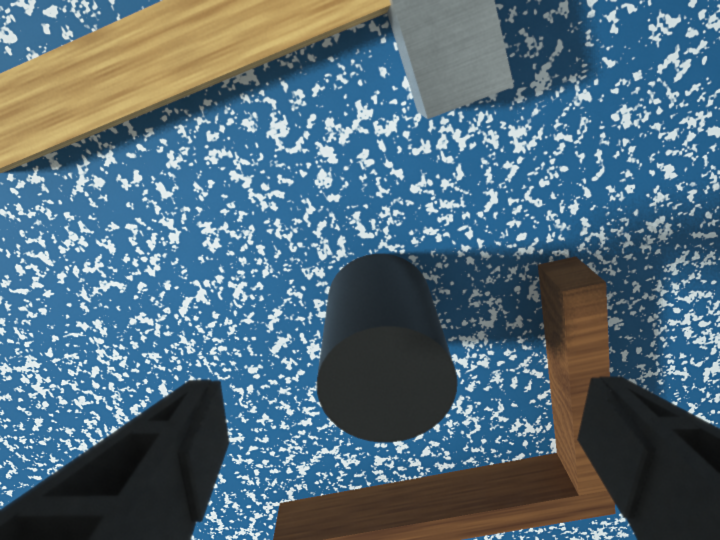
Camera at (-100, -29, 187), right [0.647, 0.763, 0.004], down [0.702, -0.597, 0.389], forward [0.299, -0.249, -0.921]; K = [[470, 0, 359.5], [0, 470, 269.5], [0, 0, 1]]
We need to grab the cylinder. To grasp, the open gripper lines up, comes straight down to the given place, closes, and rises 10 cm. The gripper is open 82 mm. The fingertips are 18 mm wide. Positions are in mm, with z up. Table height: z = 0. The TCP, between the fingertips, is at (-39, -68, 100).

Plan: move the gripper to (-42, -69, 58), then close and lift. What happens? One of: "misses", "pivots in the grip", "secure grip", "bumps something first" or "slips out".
slips out

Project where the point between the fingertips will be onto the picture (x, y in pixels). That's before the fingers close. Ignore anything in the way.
(383, 316)

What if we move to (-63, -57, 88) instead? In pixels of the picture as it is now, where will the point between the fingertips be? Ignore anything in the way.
(372, 287)

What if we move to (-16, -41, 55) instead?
(503, 315)

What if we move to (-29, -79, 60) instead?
(384, 362)
